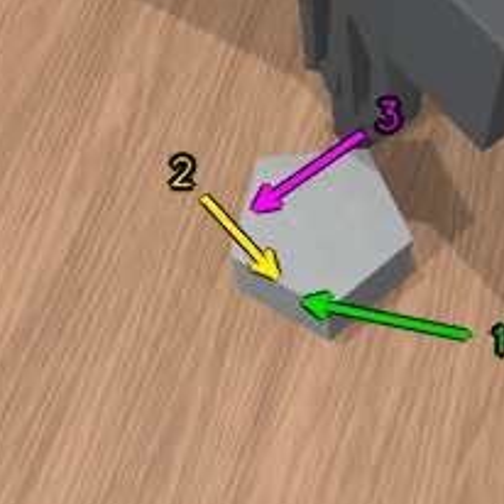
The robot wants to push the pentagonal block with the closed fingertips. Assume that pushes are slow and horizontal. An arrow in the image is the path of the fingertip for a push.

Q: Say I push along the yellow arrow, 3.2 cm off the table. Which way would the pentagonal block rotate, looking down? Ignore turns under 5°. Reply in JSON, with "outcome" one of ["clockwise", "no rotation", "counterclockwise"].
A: {"outcome": "counterclockwise"}
